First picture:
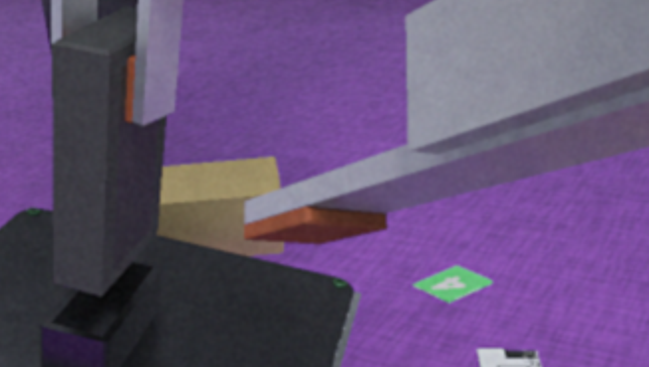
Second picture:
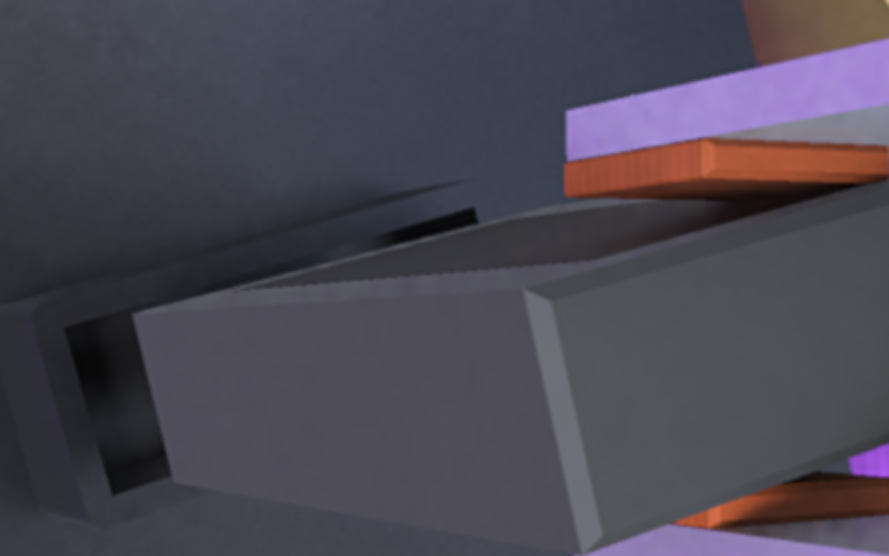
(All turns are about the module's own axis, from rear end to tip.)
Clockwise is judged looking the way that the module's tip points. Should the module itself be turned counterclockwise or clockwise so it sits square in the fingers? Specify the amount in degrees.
Clockwise, 13.3°

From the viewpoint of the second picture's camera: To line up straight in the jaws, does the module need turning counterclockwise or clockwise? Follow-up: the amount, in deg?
Clockwise, 13.3°

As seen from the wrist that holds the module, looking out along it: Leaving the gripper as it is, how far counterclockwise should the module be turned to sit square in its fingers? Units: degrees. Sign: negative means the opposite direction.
-13.3

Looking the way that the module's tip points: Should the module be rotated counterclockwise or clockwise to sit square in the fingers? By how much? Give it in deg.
Clockwise, 13.3°
